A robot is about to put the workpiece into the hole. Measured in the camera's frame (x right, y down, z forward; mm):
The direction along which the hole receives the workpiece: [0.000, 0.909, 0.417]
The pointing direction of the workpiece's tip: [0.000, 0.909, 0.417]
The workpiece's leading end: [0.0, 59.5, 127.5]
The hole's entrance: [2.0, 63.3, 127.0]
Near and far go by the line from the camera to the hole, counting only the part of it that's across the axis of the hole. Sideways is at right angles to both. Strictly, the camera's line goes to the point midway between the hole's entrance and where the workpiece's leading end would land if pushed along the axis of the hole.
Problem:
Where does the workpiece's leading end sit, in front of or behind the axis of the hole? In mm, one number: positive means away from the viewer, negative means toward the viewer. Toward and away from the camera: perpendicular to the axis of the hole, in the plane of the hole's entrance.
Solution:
2.1
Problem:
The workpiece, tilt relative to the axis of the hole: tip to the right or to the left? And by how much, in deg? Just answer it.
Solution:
0 degrees
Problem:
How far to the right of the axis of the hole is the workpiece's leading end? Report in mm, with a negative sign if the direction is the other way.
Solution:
-2.0
